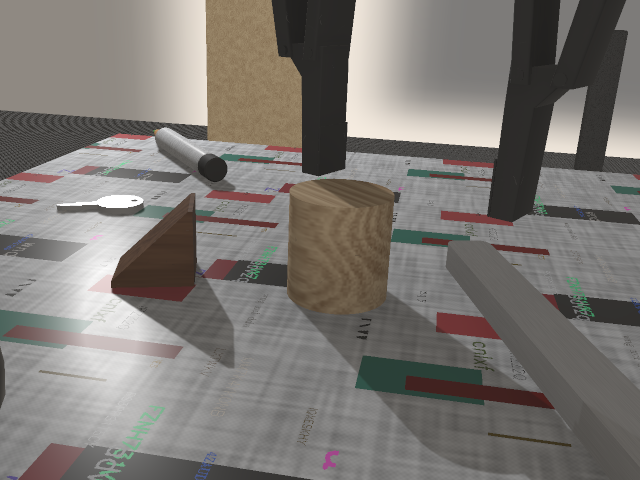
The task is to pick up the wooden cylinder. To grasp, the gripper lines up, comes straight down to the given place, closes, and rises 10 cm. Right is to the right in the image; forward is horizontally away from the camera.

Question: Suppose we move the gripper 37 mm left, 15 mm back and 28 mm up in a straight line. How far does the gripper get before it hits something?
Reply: All the way
